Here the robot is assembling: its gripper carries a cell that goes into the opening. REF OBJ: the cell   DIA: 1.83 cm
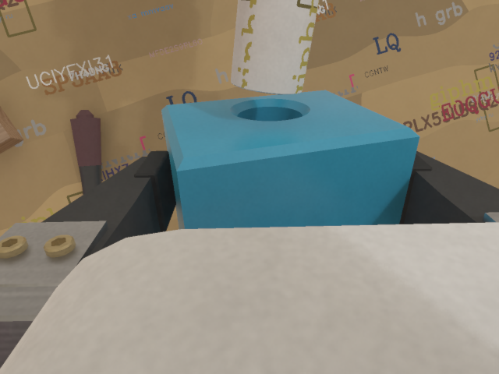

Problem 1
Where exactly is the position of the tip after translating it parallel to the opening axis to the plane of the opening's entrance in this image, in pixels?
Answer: [266, 117]

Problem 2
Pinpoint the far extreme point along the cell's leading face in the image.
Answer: [266, 81]

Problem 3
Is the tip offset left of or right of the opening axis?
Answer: Left

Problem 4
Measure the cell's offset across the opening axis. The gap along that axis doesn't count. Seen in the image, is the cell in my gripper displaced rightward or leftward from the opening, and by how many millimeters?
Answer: Leftward, 1.0 mm

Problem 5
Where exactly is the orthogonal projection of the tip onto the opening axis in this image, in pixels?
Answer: [270, 80]

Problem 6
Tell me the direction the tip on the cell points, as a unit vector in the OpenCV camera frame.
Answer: [-0.12, 0.89, 0.45]

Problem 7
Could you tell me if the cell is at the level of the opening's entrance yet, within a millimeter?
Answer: No

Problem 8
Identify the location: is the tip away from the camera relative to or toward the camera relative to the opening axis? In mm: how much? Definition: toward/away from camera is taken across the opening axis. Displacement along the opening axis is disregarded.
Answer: 8.7 mm toward

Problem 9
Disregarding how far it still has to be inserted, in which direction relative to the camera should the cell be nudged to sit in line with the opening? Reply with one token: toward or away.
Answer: away

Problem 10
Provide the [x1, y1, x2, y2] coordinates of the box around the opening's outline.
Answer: [237, 100, 303, 118]

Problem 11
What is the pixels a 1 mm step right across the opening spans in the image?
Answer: 3.5

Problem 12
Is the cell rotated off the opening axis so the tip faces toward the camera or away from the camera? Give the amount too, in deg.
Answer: 3° toward

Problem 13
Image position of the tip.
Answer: [266, 87]

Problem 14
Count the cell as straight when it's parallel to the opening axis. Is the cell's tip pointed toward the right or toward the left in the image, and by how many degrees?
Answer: Toward the left, 8°

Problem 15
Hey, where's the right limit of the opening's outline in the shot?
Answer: [302, 108]

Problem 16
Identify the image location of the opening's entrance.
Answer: [269, 108]

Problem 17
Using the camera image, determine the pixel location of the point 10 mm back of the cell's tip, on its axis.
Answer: [272, 44]

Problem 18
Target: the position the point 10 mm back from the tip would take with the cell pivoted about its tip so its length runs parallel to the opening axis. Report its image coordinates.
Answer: [266, 44]
